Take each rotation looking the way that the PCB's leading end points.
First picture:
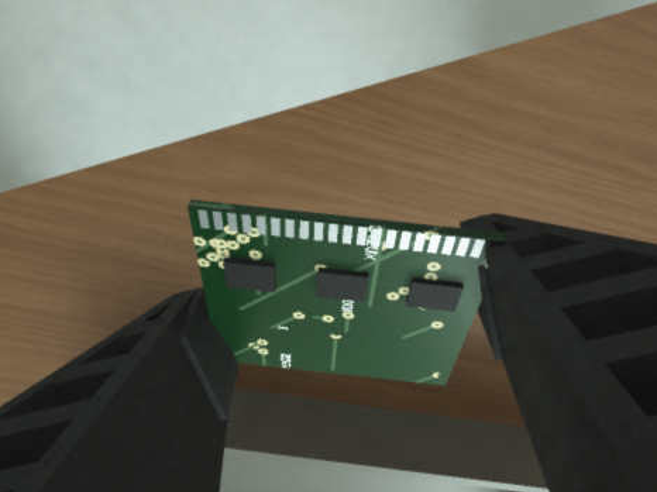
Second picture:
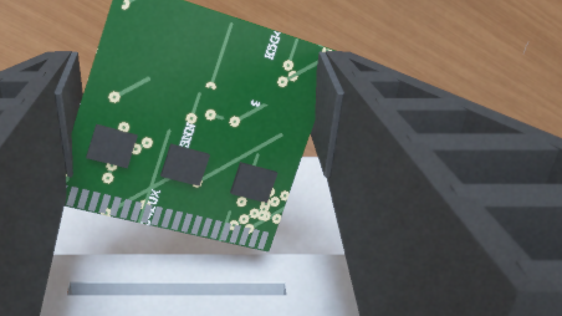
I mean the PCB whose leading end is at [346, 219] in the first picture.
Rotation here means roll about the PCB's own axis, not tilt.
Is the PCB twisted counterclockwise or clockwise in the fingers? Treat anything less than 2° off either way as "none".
counterclockwise
